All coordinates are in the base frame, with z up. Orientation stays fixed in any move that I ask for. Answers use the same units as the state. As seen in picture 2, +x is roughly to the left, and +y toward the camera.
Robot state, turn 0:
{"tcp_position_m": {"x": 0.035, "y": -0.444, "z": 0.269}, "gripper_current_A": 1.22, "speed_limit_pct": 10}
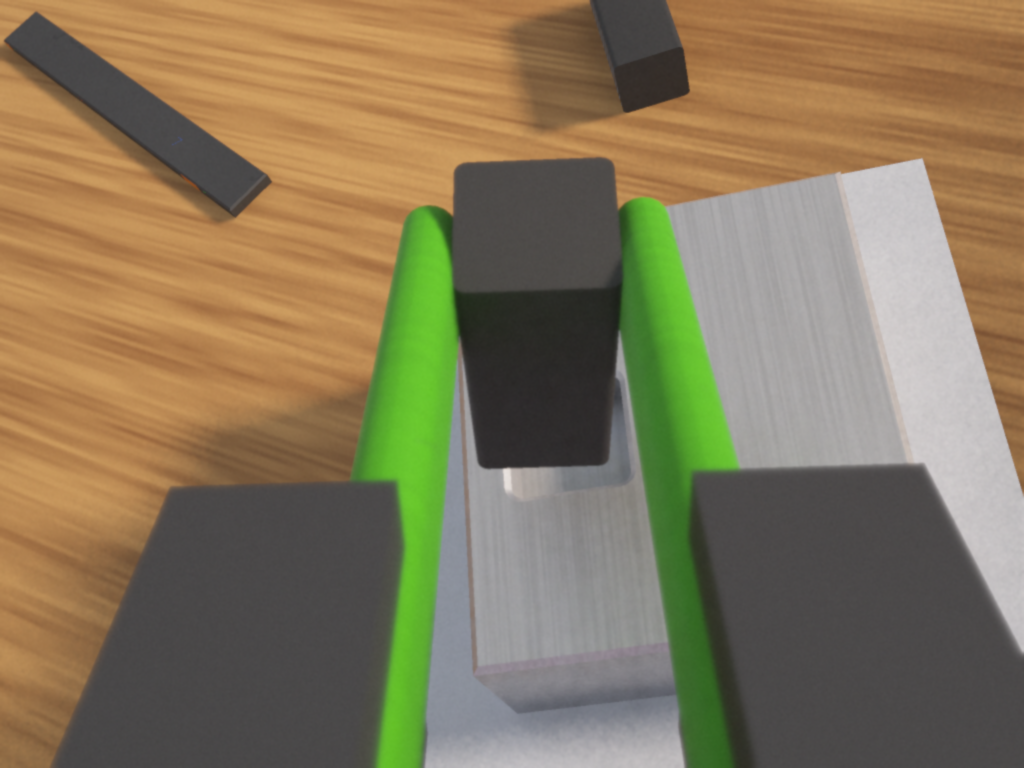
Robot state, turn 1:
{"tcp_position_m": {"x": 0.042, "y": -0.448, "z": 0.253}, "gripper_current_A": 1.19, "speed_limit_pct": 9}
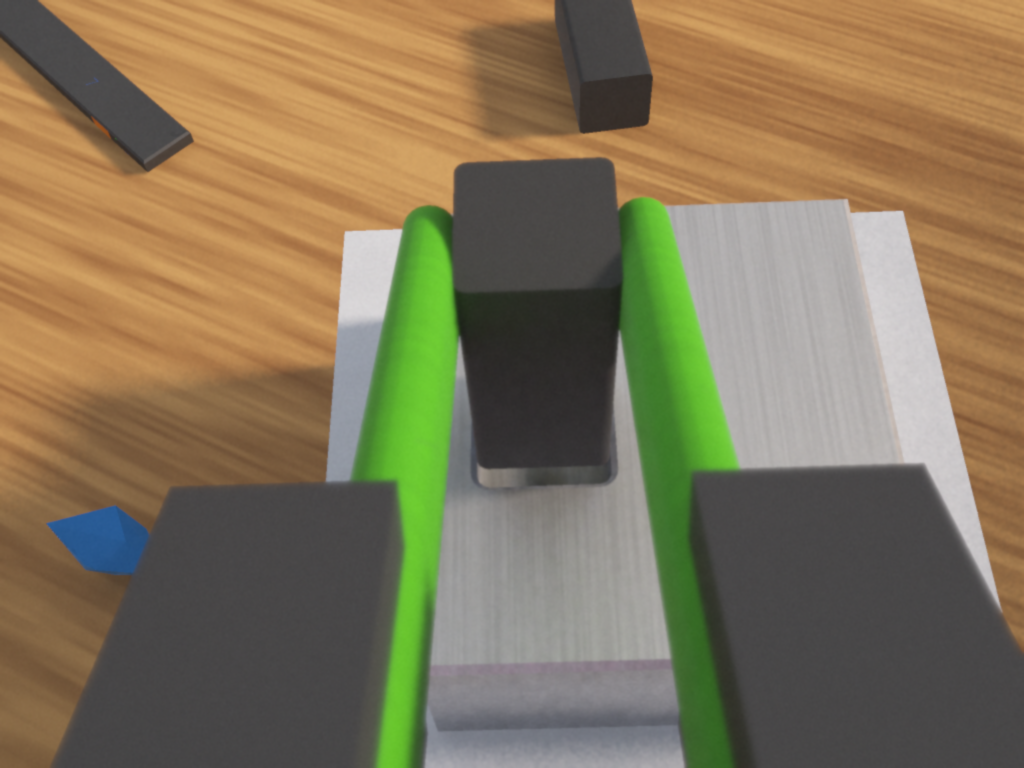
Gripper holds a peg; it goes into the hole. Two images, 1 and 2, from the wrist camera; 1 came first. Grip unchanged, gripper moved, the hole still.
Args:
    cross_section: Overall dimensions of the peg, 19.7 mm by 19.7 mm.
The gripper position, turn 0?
{"x": 0.035, "y": -0.444, "z": 0.269}
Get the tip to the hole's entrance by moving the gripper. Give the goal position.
{"x": 0.042, "y": -0.448, "z": 0.248}
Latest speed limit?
9%
